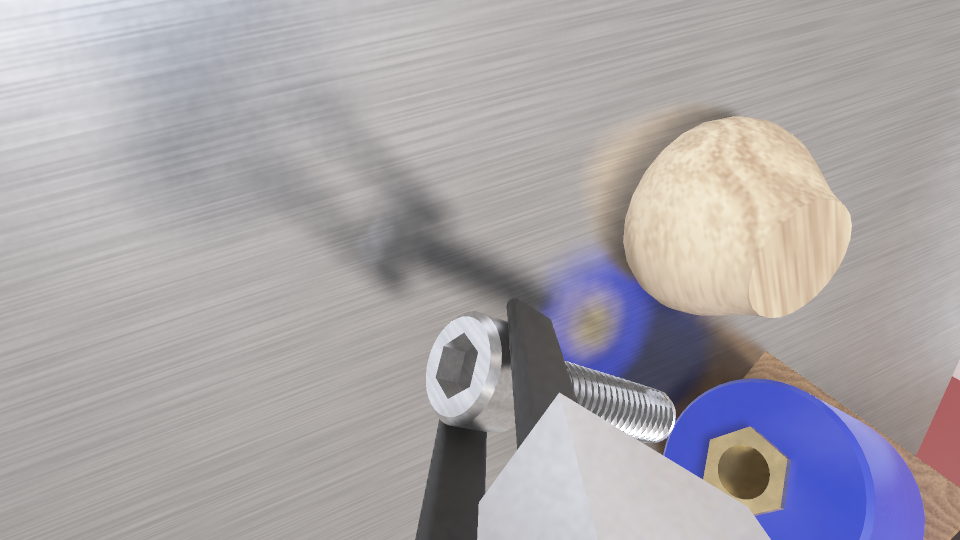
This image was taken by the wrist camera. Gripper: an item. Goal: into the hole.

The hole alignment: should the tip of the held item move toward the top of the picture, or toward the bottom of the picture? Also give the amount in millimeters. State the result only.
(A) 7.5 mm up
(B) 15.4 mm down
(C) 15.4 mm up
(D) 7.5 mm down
D
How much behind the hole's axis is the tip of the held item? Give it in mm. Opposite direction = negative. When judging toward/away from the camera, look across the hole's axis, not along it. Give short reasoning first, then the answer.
Leading end at x=653, y=416, hole at x=742, y=471
Gap along the axis ≈ 40.1 mm
Pushed straight in, it lands at x=721, y=440
Its miss has a component of 28.2 px away from the viewer
Scale that way ≈ 3.07 px/mm
Offset = 28.2 / 3.07 = 9.2 mm
Answer: +9.2
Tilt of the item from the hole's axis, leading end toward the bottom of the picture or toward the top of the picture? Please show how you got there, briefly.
Leading end at x=653, y=416
50 mm back along its center line: x=538, y=386
If it were straight, that would be at x=536, y=375
The difference has a component of 10.1 px toward the bottom of the picture
At about 4.16 px/mm, that's 10.1 / 4.16 = 2.4 mm
Its rear end leans asin(2.4 / 50) = 3° that way, so its leading end points toward the top of the picture
Answer: Up
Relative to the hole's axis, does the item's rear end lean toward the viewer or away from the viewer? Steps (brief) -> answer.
If it were straight, the item would be seen about 35° from end-on
It's seen about 32° from end-on
Its rear end leans 35 - 32 = 3° toward the viewer, so its leading end points away from the viewer
Answer: Toward
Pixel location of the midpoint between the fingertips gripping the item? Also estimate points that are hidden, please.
x=496, y=361
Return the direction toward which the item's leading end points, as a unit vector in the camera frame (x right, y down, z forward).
[0.75, 0.30, 0.59]
